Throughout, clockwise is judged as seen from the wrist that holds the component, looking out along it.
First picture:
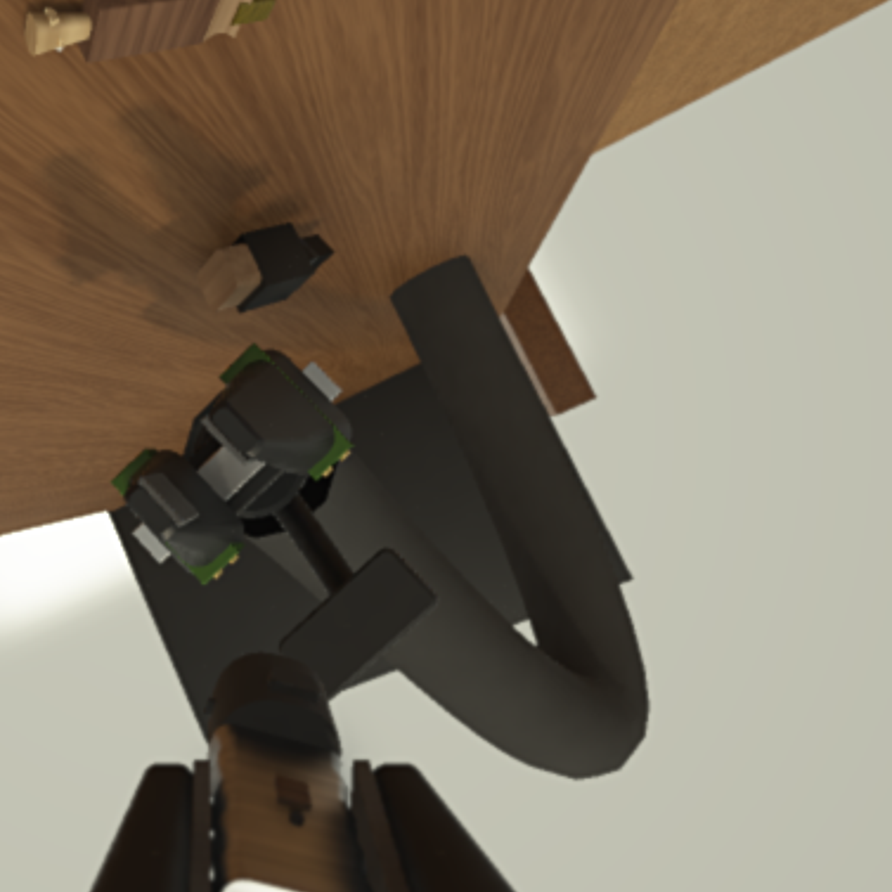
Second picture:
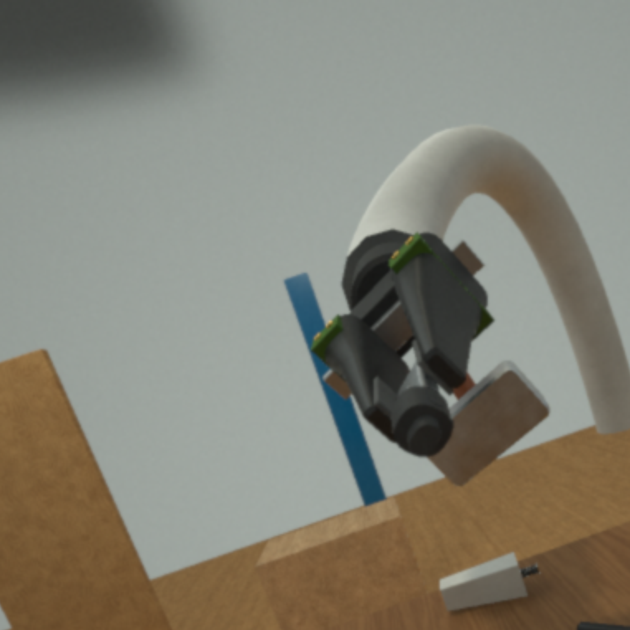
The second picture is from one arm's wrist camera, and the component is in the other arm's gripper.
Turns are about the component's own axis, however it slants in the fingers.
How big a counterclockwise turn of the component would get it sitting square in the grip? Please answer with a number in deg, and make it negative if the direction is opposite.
17.2
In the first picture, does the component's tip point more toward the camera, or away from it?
Away
